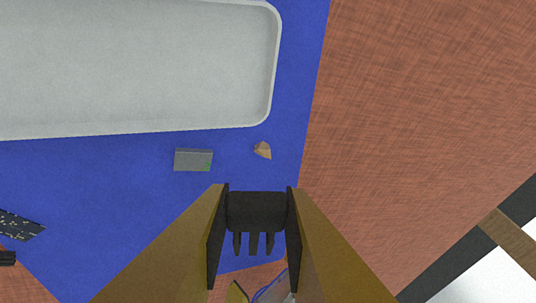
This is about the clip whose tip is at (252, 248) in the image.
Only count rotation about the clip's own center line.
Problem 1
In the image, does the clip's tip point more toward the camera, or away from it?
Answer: Away
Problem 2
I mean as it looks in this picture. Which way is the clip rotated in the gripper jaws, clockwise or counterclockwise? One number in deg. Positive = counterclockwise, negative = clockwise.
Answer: 4
